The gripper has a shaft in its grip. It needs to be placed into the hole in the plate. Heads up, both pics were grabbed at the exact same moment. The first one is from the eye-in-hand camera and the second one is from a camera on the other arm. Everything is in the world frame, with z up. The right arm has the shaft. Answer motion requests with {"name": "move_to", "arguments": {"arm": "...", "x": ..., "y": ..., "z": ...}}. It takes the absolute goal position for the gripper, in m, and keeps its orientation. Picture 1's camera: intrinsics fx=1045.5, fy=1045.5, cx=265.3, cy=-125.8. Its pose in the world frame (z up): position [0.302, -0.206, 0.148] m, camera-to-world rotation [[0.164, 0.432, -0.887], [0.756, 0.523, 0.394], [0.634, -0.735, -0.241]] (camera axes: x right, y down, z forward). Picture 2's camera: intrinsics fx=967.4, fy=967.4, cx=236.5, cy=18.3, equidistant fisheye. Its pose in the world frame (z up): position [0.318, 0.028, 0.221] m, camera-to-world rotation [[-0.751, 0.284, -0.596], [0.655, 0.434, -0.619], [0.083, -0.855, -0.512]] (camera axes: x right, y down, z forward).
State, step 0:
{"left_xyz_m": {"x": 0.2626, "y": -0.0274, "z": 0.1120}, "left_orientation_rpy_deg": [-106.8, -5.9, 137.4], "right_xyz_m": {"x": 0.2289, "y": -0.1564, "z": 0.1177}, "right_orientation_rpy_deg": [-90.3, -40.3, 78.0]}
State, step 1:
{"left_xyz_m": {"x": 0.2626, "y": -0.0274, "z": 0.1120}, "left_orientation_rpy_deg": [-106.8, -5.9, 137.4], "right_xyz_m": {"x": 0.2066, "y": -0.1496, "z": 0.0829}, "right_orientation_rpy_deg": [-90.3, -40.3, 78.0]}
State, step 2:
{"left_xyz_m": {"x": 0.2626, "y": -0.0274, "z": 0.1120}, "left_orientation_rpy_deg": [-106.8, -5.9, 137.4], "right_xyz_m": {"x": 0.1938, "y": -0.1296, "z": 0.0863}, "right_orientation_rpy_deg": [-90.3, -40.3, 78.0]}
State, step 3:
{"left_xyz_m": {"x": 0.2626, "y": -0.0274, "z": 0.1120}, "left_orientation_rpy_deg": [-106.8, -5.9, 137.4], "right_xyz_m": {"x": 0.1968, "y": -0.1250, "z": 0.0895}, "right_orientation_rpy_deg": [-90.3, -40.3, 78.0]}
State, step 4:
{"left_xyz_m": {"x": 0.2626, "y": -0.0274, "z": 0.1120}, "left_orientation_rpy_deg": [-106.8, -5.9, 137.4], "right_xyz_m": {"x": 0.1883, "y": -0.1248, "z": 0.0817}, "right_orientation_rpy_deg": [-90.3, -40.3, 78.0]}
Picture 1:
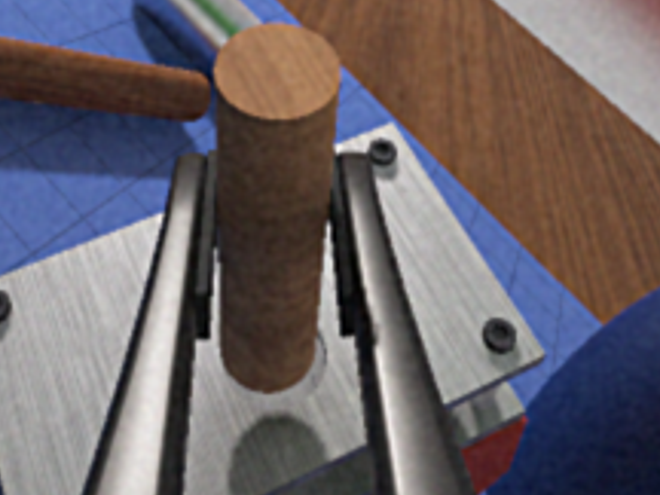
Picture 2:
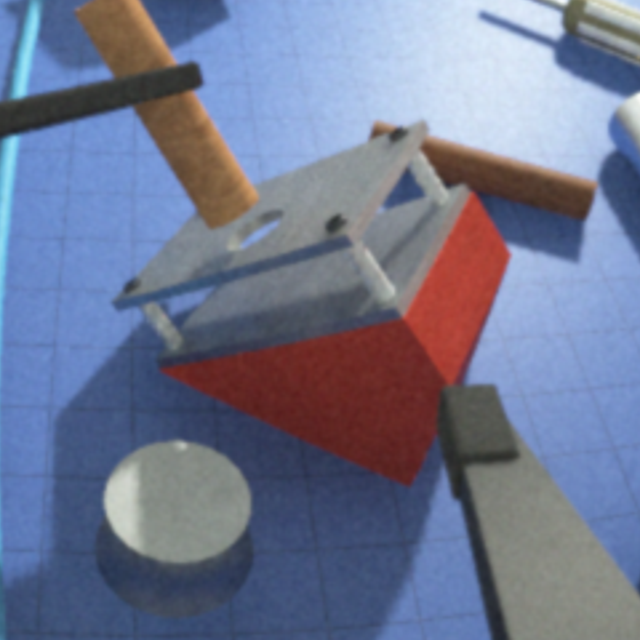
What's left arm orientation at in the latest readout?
[-106.8, -5.9, 137.4]
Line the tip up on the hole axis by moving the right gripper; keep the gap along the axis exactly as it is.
{"name": "move_to", "arguments": {"arm": "right", "x": 0.1867, "y": -0.1241, "z": 0.0829}}
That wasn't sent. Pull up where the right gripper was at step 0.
{"x": 0.2289, "y": -0.1564, "z": 0.1177}
